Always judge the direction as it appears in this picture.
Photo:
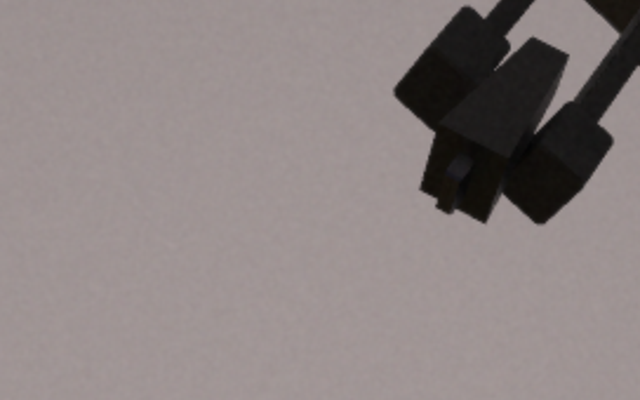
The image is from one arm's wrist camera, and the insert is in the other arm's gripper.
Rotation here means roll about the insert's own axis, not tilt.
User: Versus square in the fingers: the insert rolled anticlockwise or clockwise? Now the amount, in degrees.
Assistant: anticlockwise, 19.4°
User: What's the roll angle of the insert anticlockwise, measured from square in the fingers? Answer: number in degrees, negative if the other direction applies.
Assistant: 19.4
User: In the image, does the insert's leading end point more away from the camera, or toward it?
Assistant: toward
